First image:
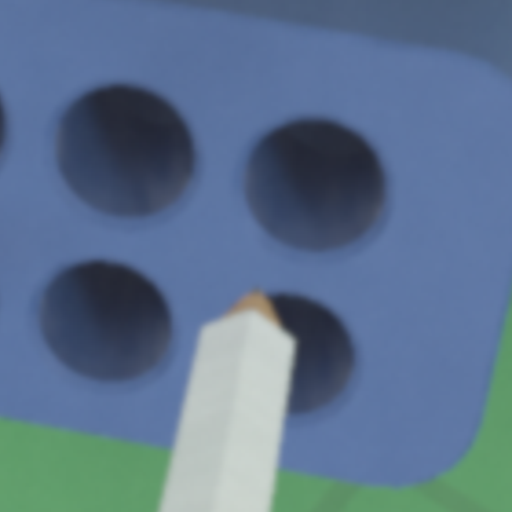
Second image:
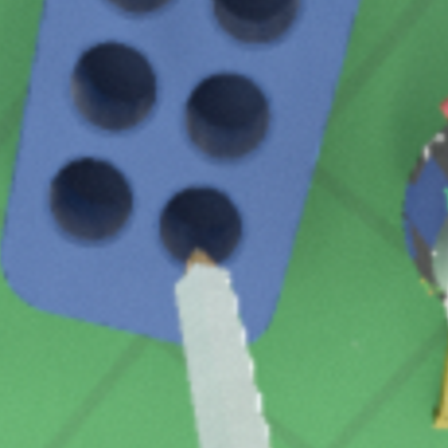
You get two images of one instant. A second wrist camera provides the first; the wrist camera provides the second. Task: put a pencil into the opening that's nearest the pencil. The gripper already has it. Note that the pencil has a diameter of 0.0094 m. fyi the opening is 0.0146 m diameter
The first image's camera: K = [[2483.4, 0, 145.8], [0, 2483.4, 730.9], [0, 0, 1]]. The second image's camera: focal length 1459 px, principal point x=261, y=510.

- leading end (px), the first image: x=257, y=291
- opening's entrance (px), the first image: x=313, y=190
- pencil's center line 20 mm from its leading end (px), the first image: x=241, y=374
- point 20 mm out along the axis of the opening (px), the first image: x=289, y=280
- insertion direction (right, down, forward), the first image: [0.17, -0.60, 0.78]
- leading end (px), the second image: x=196, y=251
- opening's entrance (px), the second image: x=200, y=228
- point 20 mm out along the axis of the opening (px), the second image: x=196, y=264
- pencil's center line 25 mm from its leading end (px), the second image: x=209, y=314
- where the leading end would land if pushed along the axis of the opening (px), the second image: x=200, y=213
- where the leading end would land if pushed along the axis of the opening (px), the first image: x=285, y=190

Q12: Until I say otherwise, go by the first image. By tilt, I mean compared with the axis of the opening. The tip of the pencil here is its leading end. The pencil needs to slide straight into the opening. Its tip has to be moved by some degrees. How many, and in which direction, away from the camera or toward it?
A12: 7.0 degrees, toward the camera.

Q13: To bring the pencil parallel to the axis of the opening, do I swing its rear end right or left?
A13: left

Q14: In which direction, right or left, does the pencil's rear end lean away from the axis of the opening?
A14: right

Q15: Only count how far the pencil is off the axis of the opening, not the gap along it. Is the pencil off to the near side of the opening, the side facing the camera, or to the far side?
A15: far

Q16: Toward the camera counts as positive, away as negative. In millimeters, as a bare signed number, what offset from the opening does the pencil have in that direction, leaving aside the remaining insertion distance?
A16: -1

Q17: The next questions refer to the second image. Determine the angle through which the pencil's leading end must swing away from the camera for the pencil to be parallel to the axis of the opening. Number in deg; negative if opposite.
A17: 3.6

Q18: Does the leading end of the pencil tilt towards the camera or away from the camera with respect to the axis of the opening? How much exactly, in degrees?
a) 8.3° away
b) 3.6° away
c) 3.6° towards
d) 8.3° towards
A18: c
